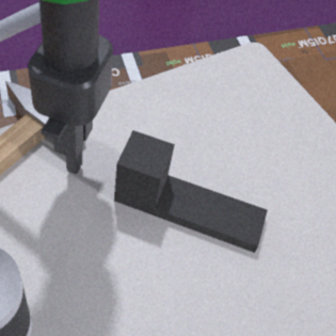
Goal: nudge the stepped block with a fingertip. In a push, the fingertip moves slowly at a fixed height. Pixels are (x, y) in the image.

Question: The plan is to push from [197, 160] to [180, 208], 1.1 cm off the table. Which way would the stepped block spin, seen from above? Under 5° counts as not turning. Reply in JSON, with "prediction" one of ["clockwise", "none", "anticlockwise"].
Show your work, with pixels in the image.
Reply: In the image, it goes mostly down.
The center of mass is at [166, 186]. Projected to the push's height, it's at [164, 194].
The push's line passes right of the center of mass.
Pushing down, right of the center of mass, turns it clockwise.
Answer: {"prediction": "clockwise"}
